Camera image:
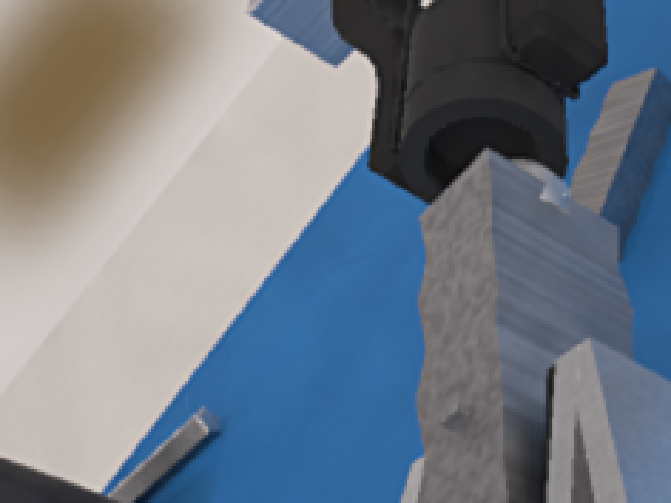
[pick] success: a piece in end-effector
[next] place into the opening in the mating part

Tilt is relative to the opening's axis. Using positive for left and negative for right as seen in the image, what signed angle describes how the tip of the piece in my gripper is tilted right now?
3°
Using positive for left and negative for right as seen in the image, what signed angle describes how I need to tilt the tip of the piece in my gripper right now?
-3°
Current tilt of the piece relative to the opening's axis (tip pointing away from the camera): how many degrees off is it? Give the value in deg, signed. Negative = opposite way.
+5
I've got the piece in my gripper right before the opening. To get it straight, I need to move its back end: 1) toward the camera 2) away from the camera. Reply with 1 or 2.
2
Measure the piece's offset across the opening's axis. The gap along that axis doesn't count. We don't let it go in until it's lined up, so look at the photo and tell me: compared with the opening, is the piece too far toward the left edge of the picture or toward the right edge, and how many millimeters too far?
Toward the right edge, 4.0 mm
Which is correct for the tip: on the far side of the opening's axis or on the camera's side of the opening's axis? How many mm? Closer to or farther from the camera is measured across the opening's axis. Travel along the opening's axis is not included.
Camera's side, 5.6 mm
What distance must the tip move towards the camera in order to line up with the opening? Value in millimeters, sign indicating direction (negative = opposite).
-5.6
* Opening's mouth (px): (483, 161)
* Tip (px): (517, 190)
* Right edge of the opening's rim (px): (540, 162)
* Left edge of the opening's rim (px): (426, 160)
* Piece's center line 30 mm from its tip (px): (533, 396)
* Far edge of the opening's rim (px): (483, 201)
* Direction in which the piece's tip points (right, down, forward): [-0.06, -0.63, 0.77]
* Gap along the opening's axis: 10.4 mm
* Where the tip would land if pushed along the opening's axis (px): (517, 128)
